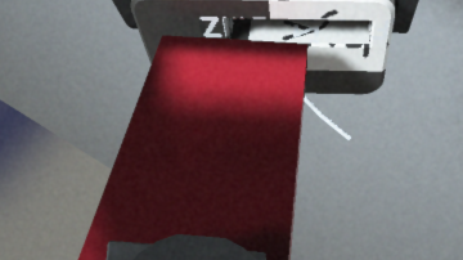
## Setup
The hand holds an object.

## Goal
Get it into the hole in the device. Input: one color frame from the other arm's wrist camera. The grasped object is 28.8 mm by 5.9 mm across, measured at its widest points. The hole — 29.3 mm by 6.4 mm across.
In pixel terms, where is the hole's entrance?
(299, 33)
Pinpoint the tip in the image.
(236, 50)
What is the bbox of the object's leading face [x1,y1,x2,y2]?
[162, 34, 307, 65]
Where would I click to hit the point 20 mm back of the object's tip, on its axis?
(220, 122)
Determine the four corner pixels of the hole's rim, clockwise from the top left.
(226, 19), (372, 22), (369, 45), (230, 43)
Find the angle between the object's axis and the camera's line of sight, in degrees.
41
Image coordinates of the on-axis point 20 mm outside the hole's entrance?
(295, 109)
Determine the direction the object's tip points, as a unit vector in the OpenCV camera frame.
[0.05, -0.77, 0.63]
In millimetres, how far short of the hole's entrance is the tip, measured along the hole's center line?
4 mm
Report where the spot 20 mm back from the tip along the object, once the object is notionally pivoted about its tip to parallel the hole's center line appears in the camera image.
(224, 129)
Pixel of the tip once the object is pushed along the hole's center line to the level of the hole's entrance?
(238, 35)
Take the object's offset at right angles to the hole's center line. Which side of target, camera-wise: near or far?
Far.
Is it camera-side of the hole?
No.
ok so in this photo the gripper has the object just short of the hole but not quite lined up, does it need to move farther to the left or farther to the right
farther to the right
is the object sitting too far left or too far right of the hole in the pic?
too far left
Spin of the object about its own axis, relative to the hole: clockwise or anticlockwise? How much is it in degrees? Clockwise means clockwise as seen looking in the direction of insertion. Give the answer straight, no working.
1° clockwise
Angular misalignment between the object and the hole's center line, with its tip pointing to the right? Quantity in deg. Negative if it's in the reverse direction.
2
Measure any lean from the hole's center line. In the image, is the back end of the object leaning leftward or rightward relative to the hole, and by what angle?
Leftward, 2°
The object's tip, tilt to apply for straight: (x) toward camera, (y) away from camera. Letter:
x
